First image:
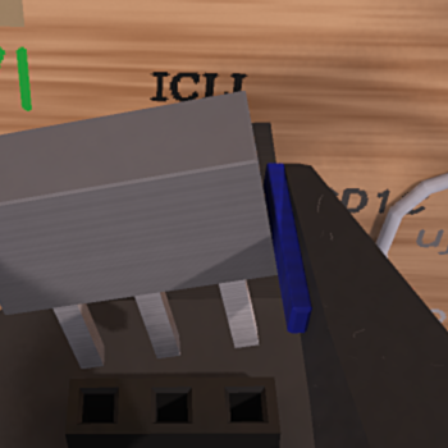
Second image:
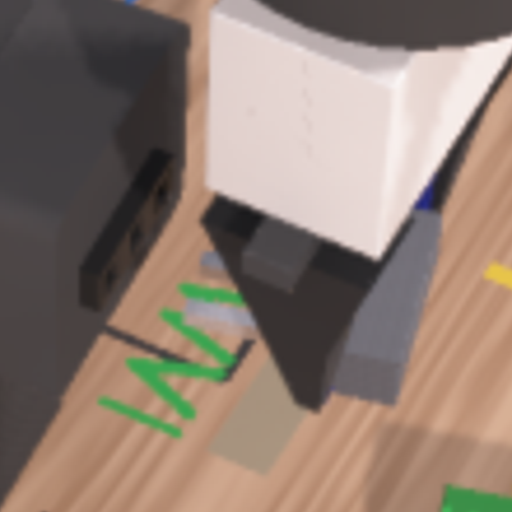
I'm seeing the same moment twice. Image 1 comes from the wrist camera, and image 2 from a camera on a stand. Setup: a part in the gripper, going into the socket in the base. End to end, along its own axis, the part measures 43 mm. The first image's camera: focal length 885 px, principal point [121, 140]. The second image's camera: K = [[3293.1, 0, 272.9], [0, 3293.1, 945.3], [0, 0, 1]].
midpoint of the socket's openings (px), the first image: [171, 404]
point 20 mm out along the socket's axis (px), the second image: [234, 268]
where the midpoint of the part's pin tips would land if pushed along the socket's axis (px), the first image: [170, 393]
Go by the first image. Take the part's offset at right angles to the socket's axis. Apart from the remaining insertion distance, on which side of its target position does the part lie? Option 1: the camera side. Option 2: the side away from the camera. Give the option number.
2
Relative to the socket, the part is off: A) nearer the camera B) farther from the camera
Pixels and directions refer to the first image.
B
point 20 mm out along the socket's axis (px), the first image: [168, 332]
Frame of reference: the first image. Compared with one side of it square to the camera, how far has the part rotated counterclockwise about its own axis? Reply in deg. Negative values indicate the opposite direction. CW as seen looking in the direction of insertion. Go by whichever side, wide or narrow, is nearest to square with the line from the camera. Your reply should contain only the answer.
-13.5
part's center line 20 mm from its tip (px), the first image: [140, 265]
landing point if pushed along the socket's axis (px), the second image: [138, 240]
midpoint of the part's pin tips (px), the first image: [168, 347]
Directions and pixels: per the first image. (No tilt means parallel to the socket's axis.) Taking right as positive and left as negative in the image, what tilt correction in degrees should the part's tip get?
-9.5°
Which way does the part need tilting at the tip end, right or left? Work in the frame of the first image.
Left
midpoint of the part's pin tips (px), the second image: [201, 263]
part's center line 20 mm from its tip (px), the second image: [303, 285]
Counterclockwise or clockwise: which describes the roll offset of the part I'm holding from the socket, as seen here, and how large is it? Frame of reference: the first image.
Counterclockwise, 1.9°.
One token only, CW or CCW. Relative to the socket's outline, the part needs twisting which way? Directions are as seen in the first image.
CW
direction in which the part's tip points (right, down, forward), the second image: [-0.97, -0.23, 0.08]
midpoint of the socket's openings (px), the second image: [137, 233]
